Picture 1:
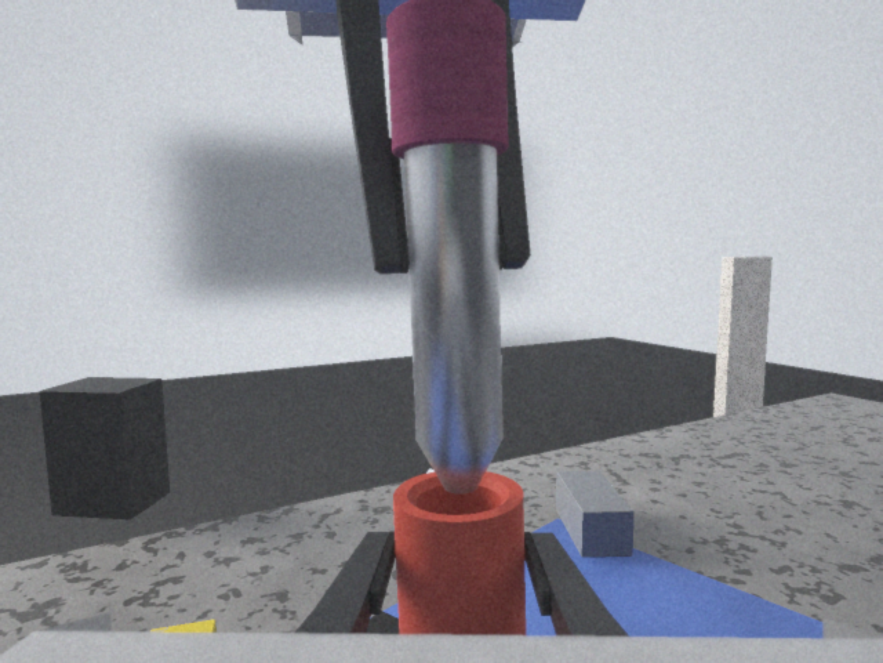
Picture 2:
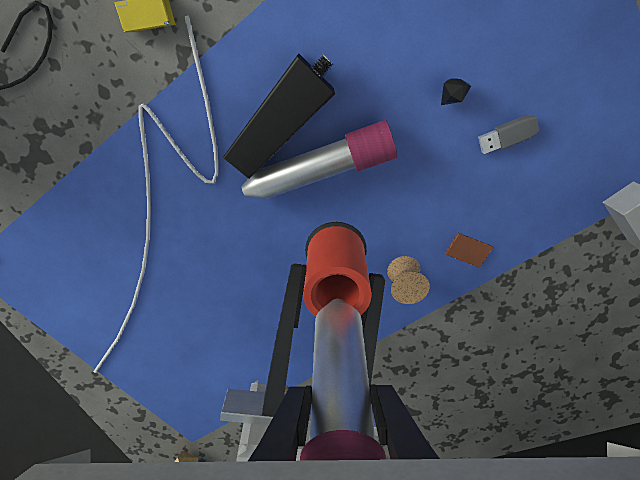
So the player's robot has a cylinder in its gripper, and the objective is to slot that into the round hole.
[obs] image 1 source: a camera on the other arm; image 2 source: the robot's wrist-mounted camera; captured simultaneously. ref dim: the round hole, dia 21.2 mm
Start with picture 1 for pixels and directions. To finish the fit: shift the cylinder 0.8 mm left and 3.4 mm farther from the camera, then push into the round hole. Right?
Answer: Yes. It's already straight, so go ahead.
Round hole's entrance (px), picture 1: [458, 492]
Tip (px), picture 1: [461, 487]
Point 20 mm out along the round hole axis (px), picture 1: [455, 413]
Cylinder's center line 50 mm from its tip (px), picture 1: [454, 278]
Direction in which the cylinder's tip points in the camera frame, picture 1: [0.04, 0.99, 0.12]
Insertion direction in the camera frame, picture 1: [0.04, 0.99, 0.12]
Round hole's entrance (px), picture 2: [337, 296]
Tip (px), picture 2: [337, 305]
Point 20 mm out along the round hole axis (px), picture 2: [338, 322]
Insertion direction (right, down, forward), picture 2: [0.02, -0.45, 0.89]
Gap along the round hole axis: 2.8 mm
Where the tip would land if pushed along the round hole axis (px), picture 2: [337, 302]
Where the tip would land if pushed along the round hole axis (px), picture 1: [461, 498]
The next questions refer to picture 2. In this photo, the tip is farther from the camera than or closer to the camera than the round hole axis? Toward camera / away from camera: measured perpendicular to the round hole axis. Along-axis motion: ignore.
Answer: Farther
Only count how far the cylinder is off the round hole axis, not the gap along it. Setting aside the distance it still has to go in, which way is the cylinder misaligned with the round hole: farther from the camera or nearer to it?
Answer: Farther
